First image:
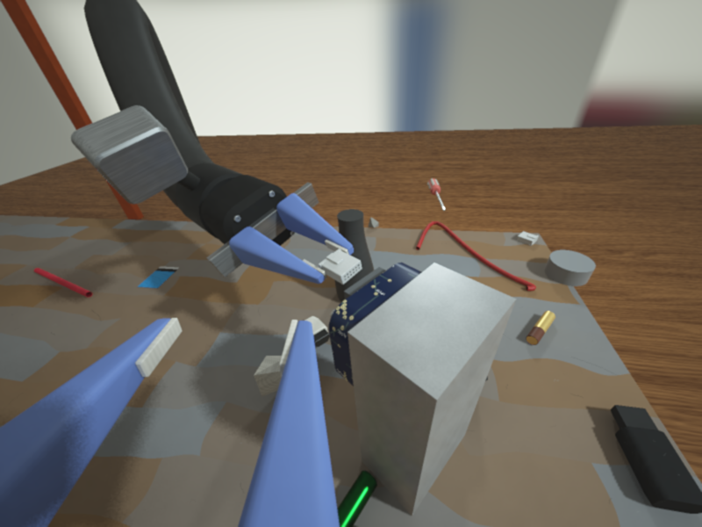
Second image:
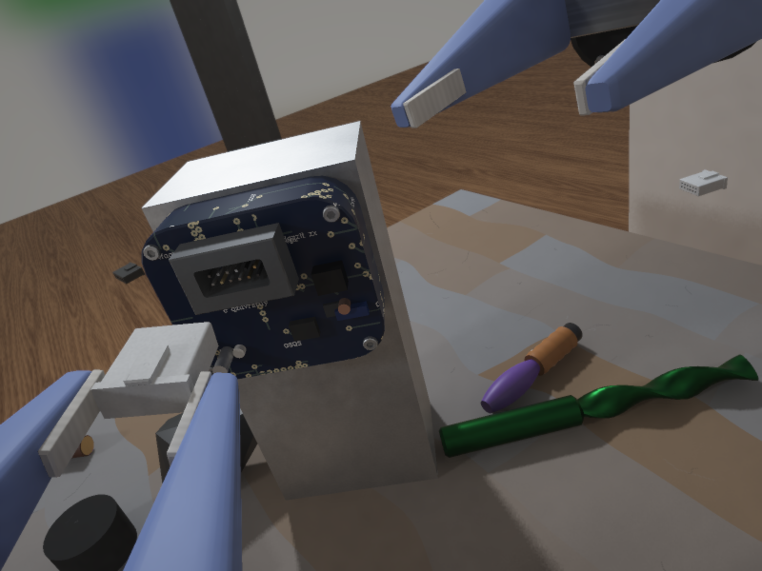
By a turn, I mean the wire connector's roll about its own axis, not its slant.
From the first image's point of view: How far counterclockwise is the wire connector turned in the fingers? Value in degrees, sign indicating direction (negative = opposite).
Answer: -7

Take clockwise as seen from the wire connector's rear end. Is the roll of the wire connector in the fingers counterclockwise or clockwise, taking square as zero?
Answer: Counterclockwise
